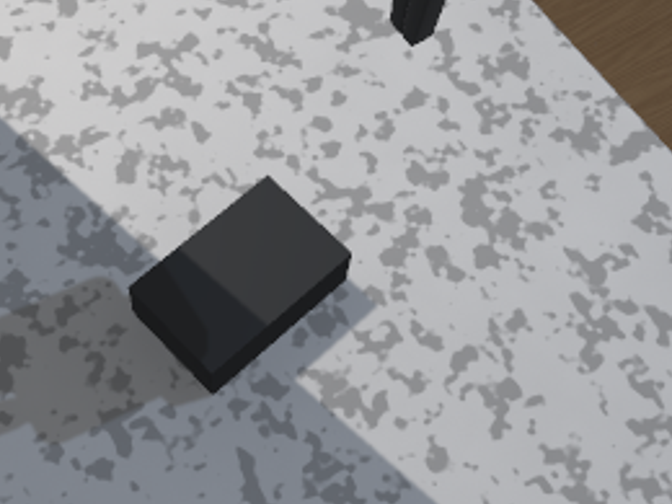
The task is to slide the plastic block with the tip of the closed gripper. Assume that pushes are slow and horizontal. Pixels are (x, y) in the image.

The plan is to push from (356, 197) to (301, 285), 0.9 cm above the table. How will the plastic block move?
It slides, and turns clockwise by about 15° (seen from above).
